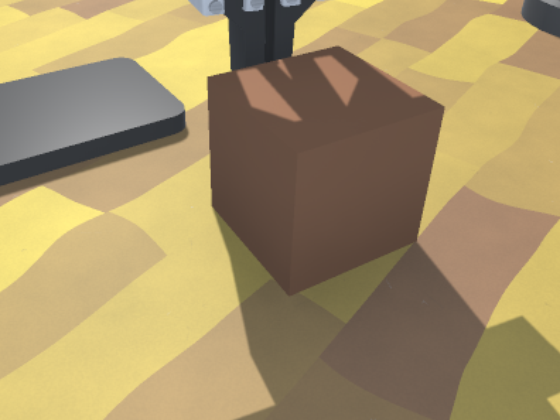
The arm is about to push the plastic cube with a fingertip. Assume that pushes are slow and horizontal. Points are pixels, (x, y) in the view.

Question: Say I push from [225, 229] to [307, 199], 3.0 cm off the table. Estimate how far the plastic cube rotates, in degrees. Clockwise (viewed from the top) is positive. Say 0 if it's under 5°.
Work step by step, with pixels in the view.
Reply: In the view, it goes mostly right.
The center of mass is at [315, 161]. Projected to the push's height, it's at [316, 153].
The push's line passes below the center of mass.
Pushing right, below the center of mass, turns it counterclockwise.
Answer: -16
